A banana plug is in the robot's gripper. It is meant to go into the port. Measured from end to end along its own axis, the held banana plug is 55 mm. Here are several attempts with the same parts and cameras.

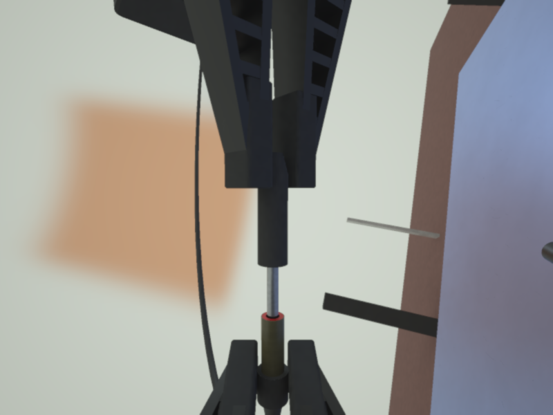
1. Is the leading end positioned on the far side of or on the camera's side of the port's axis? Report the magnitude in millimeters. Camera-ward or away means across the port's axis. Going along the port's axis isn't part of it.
0 mm
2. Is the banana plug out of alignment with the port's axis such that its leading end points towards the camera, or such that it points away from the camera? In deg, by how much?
0.0°
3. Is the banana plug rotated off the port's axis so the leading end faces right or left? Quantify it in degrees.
0.0°
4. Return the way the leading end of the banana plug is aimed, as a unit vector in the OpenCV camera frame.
[0.00, 1.00, 0.06]

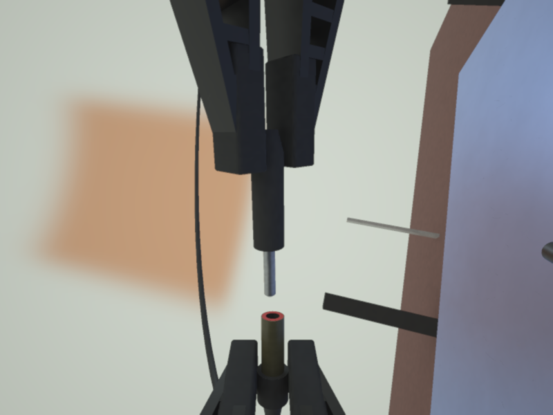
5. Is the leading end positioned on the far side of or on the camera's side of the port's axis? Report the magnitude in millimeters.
1 mm to the far side
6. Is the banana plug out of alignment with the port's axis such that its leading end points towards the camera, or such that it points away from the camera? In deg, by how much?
10.6° away
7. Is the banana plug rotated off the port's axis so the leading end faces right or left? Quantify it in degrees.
1.0° right
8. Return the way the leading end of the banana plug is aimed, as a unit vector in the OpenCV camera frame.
[0.02, 0.97, 0.25]

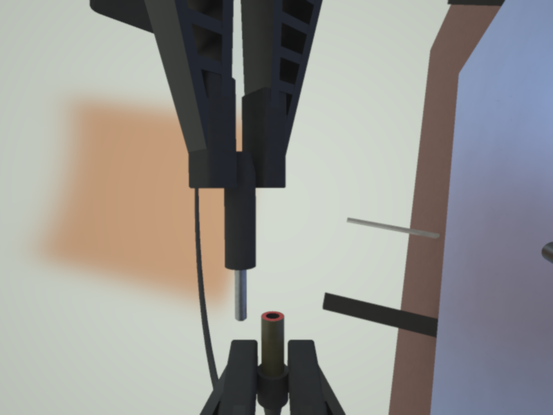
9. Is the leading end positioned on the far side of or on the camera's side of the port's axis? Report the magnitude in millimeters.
2 mm to the camera's side
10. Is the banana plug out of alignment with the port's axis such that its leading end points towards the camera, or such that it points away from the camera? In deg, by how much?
0.0°
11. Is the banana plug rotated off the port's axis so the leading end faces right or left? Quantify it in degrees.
0.0°
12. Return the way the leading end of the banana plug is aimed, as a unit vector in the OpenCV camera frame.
[0.00, 1.00, 0.06]
